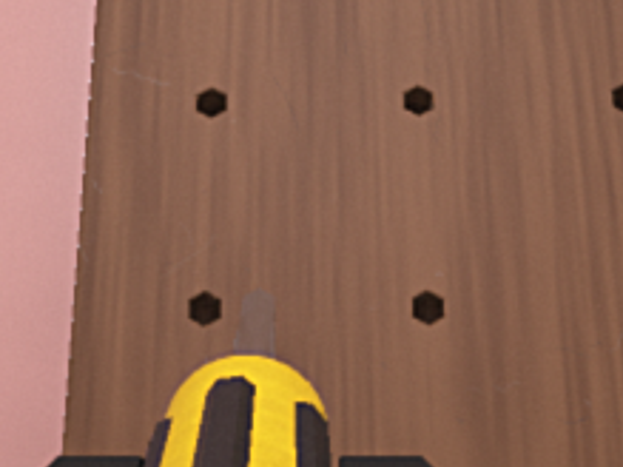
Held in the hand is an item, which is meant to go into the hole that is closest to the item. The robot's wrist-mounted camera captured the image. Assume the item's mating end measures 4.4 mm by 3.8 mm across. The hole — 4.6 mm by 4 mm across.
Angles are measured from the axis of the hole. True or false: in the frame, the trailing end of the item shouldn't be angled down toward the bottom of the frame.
True
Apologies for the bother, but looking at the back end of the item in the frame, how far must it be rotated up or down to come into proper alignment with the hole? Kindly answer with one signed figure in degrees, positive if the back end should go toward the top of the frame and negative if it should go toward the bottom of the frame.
+32°
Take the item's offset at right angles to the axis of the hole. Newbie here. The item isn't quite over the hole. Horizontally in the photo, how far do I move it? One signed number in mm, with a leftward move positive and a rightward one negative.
+7.5 mm
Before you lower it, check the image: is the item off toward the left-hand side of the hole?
No
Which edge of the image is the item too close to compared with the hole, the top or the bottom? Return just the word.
bottom
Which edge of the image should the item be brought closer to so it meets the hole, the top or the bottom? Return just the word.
top
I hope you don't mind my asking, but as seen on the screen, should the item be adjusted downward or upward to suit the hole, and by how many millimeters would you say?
Upward, 1.7 mm
